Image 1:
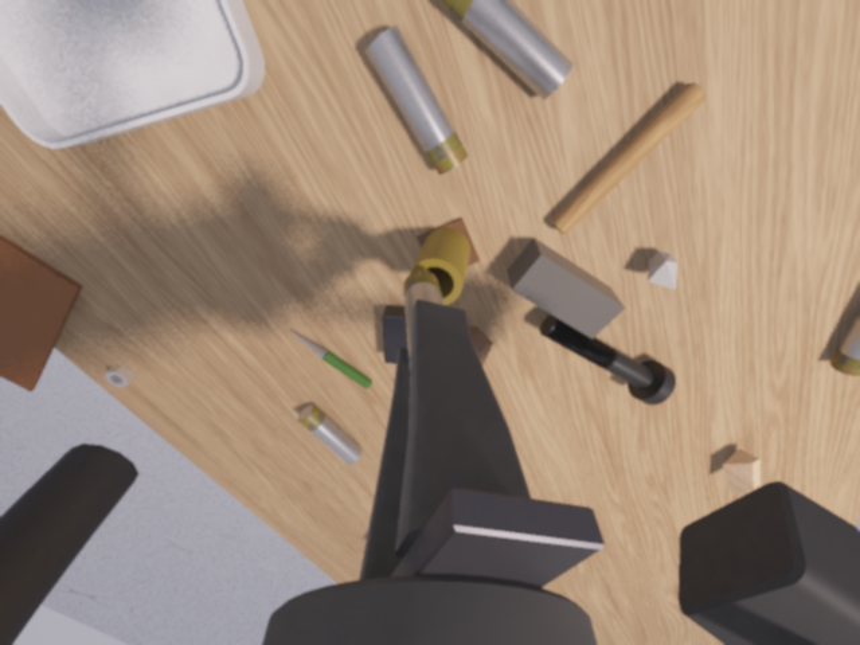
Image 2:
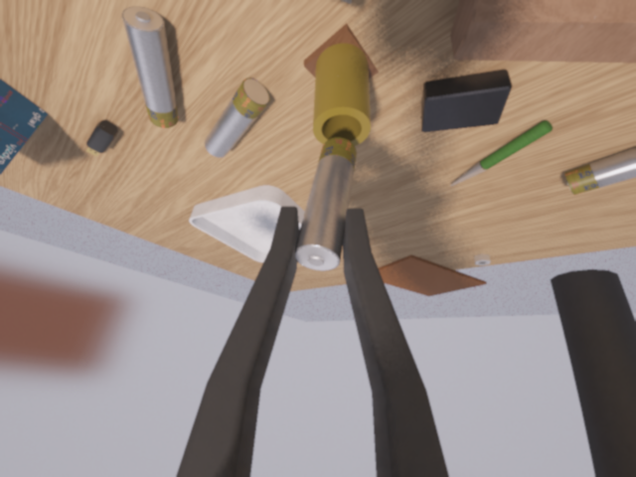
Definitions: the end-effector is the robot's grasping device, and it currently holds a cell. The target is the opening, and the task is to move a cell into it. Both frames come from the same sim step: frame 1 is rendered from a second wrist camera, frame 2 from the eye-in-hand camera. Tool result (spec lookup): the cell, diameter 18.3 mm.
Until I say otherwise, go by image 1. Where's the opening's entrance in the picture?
(435,283)

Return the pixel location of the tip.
(421,286)

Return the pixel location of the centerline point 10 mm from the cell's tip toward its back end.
(422,295)

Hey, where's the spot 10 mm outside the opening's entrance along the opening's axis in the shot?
(432,293)

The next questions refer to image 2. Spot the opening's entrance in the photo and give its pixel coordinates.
(341,130)

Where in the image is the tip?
(338,152)

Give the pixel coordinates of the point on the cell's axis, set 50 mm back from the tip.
(322,228)

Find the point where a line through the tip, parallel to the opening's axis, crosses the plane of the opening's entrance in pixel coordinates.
(339,138)

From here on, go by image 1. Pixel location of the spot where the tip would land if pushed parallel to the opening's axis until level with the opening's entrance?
(424,278)

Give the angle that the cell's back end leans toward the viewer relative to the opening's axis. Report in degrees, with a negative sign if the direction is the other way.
+9

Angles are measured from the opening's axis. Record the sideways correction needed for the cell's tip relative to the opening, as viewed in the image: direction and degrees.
Right, 14°
